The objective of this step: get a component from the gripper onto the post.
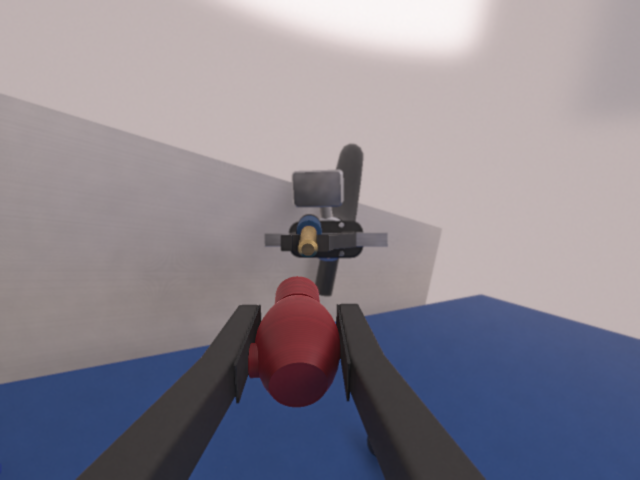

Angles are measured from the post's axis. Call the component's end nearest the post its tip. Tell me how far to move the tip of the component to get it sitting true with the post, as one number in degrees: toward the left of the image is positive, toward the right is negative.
-3°

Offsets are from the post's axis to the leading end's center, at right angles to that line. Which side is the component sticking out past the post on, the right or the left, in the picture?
left

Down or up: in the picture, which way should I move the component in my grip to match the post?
up

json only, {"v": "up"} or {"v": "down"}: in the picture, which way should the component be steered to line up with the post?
{"v": "up"}

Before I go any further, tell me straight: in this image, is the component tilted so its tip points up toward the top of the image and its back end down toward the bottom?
Yes

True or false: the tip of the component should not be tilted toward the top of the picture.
True
